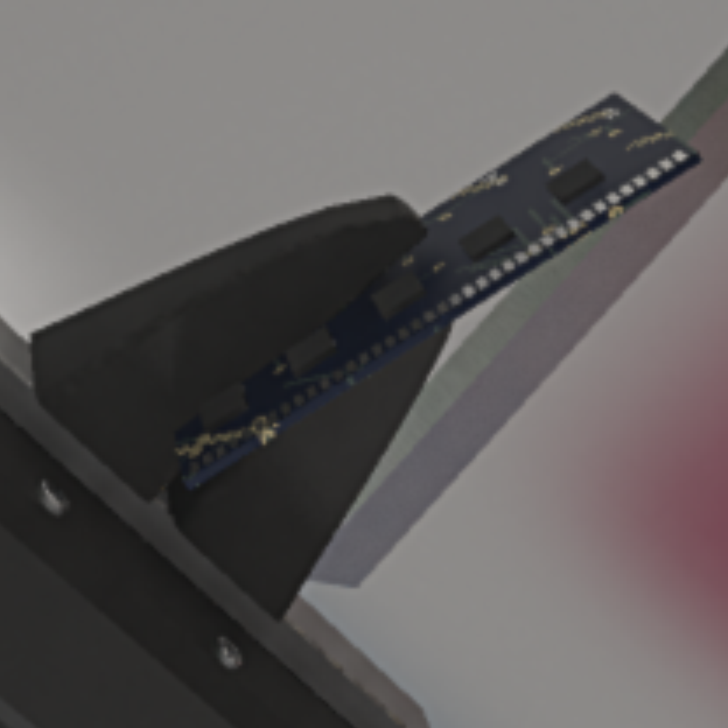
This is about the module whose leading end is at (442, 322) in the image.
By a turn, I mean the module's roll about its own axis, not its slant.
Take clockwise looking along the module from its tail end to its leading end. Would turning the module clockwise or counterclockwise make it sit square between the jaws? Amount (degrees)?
clockwise, 10°
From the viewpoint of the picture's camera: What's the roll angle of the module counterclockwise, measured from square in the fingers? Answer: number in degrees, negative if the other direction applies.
-10
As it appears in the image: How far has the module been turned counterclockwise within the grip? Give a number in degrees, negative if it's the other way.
-10
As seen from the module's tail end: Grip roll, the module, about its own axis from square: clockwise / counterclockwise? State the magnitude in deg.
counterclockwise, 10°
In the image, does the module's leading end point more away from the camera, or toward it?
toward
